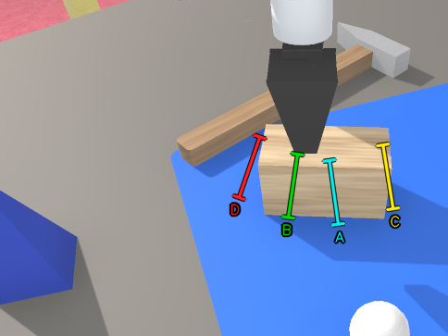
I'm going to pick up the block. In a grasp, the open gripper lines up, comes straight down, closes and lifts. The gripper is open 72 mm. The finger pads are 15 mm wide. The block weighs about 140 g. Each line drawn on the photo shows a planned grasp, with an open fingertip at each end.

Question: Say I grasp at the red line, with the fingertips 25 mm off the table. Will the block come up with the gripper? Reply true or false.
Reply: false
